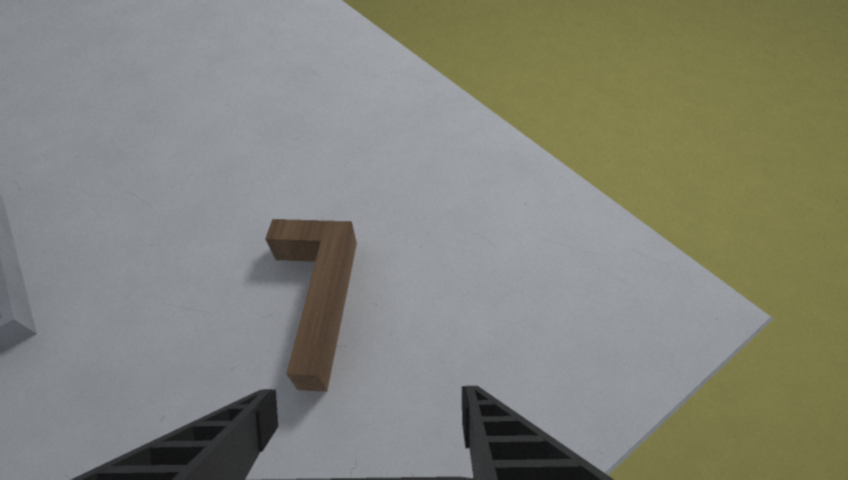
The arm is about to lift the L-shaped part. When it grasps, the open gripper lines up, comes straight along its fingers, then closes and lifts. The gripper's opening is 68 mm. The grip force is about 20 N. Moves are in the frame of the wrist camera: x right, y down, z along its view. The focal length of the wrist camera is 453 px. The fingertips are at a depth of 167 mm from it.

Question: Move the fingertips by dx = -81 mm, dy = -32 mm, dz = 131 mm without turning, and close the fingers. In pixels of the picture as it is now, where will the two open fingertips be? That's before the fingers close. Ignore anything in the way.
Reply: (219, 284) and (322, 282)

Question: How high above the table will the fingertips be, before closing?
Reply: 16 mm

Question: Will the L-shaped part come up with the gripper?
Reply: No.

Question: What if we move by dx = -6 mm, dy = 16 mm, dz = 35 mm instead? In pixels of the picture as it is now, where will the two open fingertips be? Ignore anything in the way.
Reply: (288, 415) and (440, 412)

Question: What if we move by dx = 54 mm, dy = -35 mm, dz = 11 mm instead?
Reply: (423, 309) and (597, 305)

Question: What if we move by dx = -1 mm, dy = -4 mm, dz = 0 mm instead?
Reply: (275, 396) and (459, 392)
